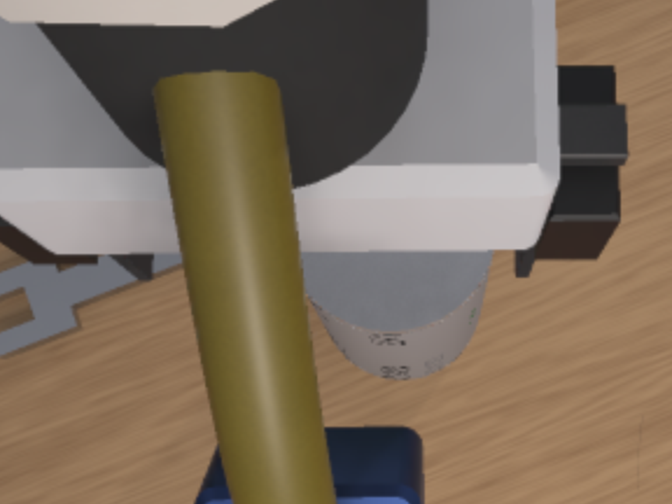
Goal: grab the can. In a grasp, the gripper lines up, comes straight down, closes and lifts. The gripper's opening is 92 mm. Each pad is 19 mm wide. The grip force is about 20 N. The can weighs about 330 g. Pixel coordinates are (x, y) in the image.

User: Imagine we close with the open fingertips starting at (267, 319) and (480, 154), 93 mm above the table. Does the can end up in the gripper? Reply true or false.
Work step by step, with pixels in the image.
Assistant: Way in: clear.
The fingers overlap it by 29 mm from their tips.
Width at the pads: 65 mm
Once gripped, the pads press on it head-on.
Weight: about 330 g
Center of mass: (397, 270), 8 mm horizontally from the middle of where it's gripped
The pads can hold that.
Answer: true
